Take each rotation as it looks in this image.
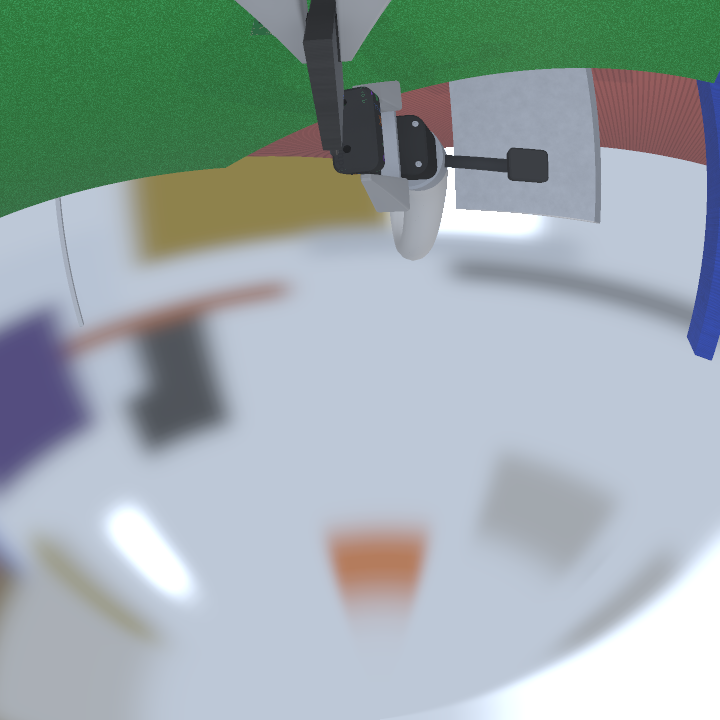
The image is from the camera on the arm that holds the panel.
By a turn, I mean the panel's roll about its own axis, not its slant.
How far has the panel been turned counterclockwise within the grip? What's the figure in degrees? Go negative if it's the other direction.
0.0
